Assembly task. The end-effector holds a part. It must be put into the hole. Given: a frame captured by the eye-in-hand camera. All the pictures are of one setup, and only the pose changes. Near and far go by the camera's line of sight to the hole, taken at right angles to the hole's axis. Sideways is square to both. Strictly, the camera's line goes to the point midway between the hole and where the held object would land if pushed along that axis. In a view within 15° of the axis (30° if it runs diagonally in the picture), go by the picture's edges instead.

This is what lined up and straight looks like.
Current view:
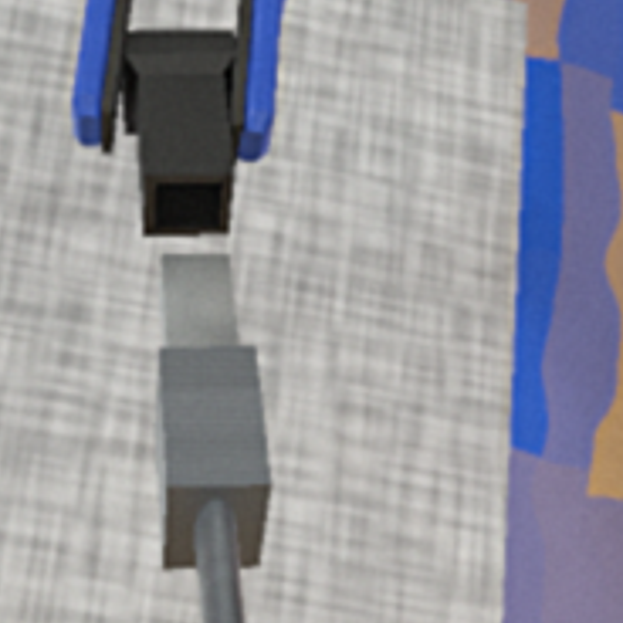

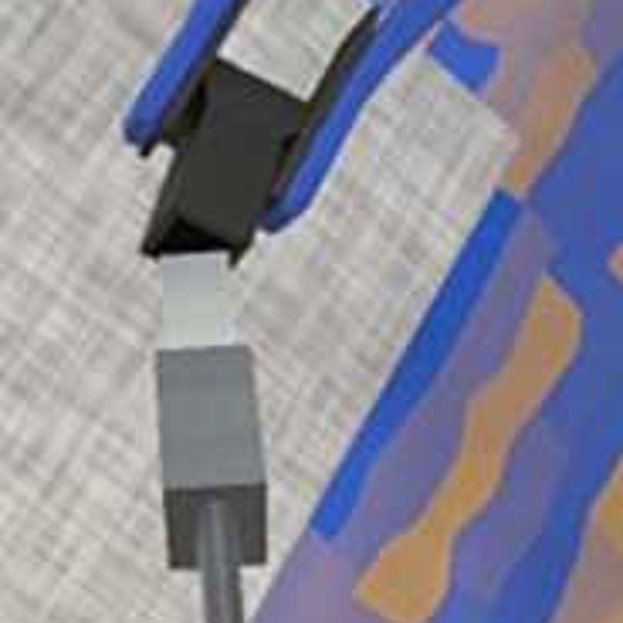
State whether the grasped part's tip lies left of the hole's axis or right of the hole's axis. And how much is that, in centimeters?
Right, 0.09 cm
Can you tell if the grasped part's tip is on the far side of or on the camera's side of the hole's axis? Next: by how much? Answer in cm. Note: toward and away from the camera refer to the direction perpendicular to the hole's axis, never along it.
Camera's side, 0.35 cm
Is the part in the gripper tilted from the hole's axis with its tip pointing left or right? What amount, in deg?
Left, 17°
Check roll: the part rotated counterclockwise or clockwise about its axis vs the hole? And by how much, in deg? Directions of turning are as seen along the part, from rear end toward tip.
Counterclockwise, 27°
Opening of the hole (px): [194, 248]
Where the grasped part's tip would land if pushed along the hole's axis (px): [208, 231]
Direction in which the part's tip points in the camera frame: [-0.03, -0.74, 0.67]
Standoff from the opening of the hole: 0.63 cm

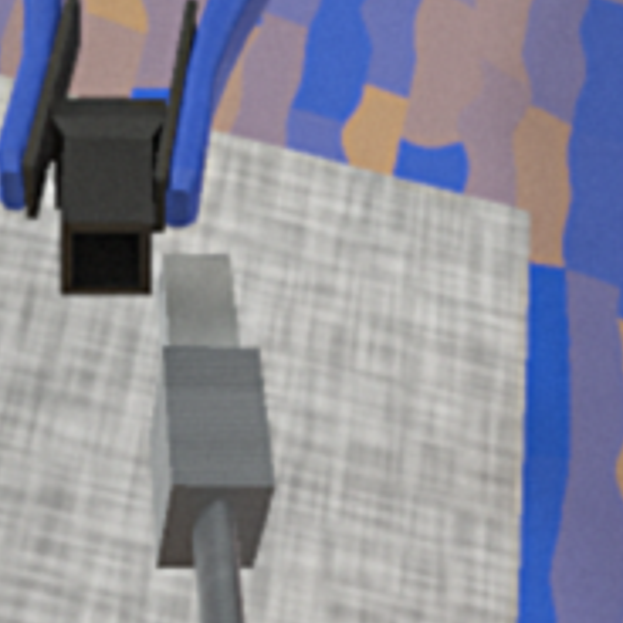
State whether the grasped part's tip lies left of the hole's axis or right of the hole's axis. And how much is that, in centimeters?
Right, 0.90 cm
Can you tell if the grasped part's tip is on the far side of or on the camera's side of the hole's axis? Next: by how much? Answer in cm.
Far side, 0.14 cm
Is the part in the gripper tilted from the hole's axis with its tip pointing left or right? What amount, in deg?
Left, 2°
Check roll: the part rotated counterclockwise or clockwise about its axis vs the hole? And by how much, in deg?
Clockwise, 4°
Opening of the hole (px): [105, 260]
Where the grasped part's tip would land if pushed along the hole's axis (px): [192, 269]
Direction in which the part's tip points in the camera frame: [-0.03, -0.74, 0.67]
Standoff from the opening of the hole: 0.10 cm

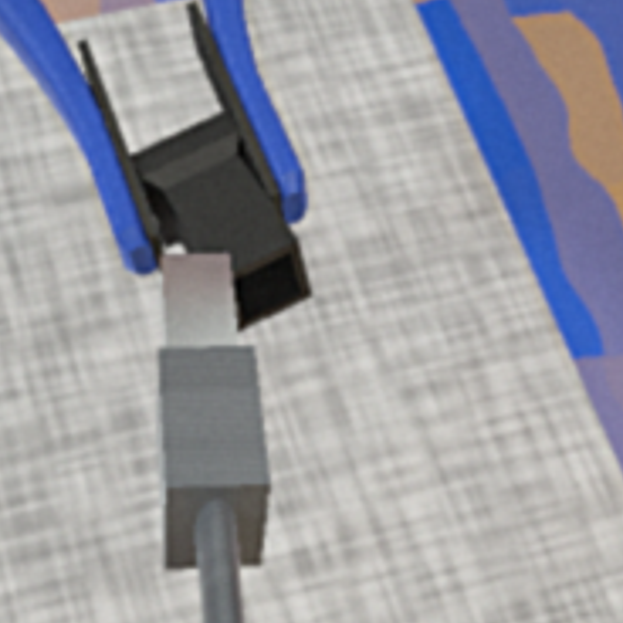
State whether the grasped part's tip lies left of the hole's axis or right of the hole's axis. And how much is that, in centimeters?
Left, 0.58 cm
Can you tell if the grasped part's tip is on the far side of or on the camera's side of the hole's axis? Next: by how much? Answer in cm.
Camera's side, 1.08 cm
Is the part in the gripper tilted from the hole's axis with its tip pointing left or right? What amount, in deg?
Right, 20°
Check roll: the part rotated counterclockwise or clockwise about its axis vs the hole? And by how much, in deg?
Clockwise, 14°
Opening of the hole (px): [267, 287]
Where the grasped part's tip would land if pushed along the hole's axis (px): [185, 261]
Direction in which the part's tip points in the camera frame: [-0.03, -0.74, 0.67]
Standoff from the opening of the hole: 0.23 cm

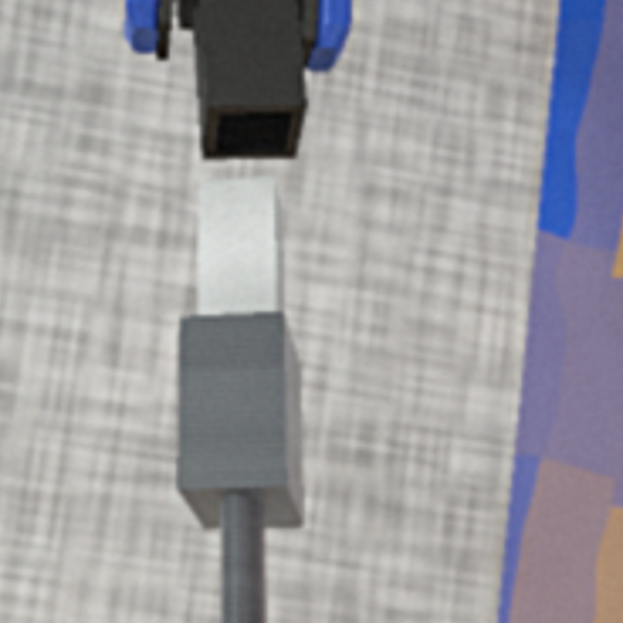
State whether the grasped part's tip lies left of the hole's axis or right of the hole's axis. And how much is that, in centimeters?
Left, 0.16 cm
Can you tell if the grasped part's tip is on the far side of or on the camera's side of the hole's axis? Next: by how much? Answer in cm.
Camera's side, 0.29 cm
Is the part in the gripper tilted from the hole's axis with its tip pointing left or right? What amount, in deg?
Right, 4°
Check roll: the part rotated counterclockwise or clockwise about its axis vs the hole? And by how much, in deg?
Counterclockwise, 13°
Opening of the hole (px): [253, 133]
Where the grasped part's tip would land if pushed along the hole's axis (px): [235, 118]
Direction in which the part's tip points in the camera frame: [0.03, -0.91, 0.41]
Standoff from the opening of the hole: 0.86 cm

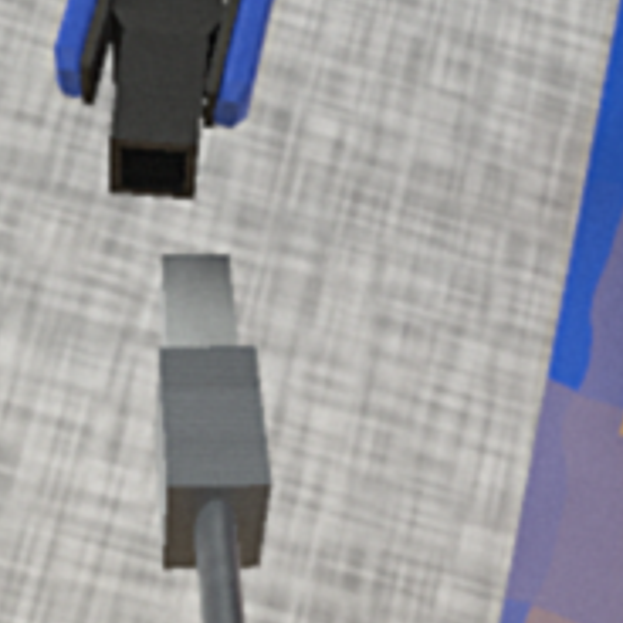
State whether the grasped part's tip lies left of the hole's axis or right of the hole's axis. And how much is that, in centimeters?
Right, 0.54 cm
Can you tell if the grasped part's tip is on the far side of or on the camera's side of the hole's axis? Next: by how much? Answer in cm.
Camera's side, 0.04 cm
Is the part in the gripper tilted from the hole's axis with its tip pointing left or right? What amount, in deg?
Left, 7°
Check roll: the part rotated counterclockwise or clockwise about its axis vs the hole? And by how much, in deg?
0°
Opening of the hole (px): [152, 170]
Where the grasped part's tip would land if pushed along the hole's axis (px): [202, 172]
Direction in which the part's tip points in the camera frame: [-0.03, -0.74, 0.67]
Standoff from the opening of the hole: 1.37 cm

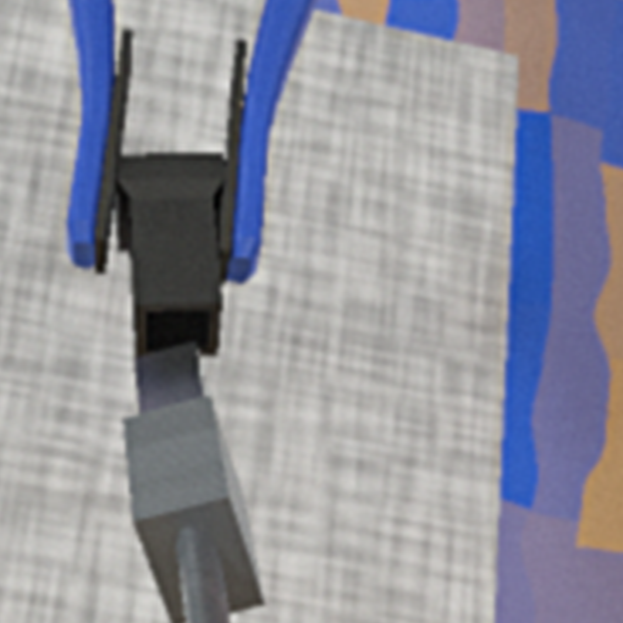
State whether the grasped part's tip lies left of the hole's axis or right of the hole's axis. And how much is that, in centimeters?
Left, 0.10 cm
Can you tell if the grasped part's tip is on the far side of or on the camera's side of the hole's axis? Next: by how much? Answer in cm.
Far side, 0.09 cm
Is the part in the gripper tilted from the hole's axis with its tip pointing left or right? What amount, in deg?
Left, 3°
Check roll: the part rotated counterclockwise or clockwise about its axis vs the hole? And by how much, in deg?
Counterclockwise, 16°
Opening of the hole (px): [177, 331]
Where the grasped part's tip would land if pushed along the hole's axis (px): [169, 336]
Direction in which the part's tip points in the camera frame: [-0.05, -0.51, 0.86]
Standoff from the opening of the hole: 0.52 cm

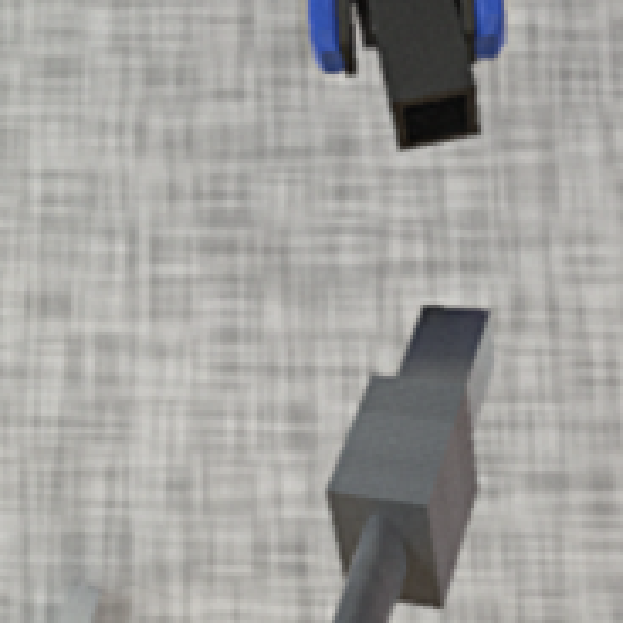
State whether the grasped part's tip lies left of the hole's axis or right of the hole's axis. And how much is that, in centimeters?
Left, 0.27 cm
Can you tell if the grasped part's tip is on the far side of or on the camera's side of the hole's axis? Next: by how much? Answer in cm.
Camera's side, 0.14 cm
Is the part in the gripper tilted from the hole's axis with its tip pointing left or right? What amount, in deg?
Right, 21°
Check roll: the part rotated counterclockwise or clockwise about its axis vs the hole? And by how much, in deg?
Counterclockwise, 2°
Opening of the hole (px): [436, 119]
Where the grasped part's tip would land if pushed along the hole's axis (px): [411, 117]
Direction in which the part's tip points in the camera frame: [0.39, -0.62, 0.68]
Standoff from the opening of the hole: 2.85 cm
